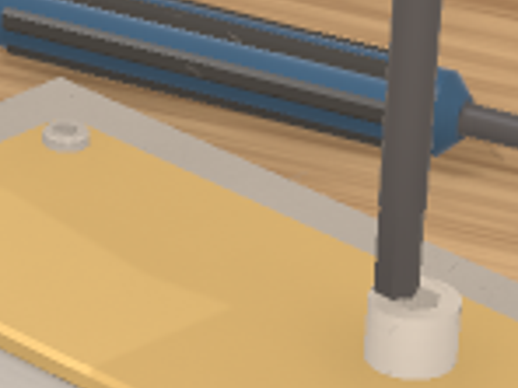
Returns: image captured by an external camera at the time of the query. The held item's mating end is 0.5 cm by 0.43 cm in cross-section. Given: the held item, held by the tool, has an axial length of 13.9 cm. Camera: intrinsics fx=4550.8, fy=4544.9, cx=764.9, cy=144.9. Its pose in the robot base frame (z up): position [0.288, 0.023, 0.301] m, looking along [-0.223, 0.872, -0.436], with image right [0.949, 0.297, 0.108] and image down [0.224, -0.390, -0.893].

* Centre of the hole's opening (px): [415, 298]
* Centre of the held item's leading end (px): [396, 290]
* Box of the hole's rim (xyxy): [389, 285, 440, 310]
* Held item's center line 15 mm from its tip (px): [405, 162]
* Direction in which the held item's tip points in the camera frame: [-0.10, 0.89, 0.45]
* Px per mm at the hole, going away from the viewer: 4.5
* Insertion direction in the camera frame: [-0.11, 0.89, 0.44]
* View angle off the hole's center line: 62°
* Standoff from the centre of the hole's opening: 1.7 mm
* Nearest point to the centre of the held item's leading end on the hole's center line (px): [416, 283]
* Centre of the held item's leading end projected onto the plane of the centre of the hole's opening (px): [394, 305]
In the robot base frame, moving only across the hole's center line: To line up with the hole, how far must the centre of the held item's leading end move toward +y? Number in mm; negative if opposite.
2.5
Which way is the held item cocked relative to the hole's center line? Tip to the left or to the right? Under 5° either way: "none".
none
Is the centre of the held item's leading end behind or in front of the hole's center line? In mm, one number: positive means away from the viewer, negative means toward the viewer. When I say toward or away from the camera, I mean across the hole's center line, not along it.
-2.0
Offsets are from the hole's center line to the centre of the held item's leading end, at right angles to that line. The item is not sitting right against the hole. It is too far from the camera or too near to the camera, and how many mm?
Too near to the camera, by 2.0 mm.
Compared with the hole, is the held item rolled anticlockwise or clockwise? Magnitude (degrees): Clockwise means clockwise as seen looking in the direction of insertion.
Hard to tell from this view: probably between 10° clockwise and 24° anticlockwise. I'd look again from closer, or from another side.
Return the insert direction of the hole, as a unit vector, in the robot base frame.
[0.00, 0.00, -1.00]
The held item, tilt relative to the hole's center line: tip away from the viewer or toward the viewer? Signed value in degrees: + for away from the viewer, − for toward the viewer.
1
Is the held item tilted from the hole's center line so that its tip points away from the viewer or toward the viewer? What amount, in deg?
1° away
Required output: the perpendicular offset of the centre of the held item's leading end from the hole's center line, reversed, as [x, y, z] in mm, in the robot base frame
[1.3, 2.5, 0.0]
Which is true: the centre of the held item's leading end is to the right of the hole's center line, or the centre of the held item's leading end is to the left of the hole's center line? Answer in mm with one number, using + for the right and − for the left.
-2.0
